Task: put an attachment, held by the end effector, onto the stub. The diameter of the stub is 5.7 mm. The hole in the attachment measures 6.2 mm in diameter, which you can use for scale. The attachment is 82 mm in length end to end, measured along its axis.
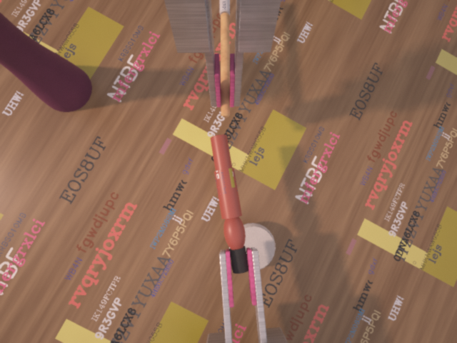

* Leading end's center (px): (218, 136)
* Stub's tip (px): (225, 116)
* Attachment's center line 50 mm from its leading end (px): (231, 216)
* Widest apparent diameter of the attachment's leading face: 17 px
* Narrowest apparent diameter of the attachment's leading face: 4 px
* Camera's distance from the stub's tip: 15.9 cm
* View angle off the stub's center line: 70°
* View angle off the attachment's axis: 77°
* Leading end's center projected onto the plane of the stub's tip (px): (218, 118)
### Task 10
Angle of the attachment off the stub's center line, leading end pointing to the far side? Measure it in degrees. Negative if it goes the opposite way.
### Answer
-2
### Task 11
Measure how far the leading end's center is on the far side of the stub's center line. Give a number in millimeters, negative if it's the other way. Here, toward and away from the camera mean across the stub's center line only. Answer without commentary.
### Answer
+3.6
